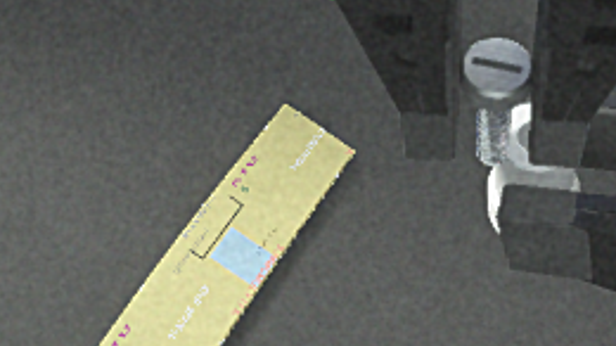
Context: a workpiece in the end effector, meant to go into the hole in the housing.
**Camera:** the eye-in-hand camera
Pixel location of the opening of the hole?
(536, 135)

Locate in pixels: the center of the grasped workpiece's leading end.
(492, 152)

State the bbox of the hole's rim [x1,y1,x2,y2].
[516, 119, 556, 151]

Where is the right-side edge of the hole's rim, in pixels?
(556, 135)

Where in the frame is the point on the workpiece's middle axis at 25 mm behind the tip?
(496, 75)

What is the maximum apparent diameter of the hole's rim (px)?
40 px

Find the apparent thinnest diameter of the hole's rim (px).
32 px

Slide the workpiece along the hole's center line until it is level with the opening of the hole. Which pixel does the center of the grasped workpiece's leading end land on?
(492, 157)

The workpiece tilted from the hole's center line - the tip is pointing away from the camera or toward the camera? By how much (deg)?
away, 5 degrees

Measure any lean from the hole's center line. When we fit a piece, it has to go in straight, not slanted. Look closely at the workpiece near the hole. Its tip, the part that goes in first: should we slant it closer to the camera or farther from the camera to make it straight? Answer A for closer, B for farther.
A

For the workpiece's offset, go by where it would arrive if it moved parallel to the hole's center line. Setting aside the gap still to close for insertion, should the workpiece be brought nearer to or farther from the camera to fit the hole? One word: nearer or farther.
farther

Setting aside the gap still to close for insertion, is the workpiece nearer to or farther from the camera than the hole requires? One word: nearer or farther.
nearer

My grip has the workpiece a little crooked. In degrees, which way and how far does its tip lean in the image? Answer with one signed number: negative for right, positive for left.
2°

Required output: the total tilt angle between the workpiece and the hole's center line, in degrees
6 degrees

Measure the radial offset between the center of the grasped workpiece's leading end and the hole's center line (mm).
9.7 mm
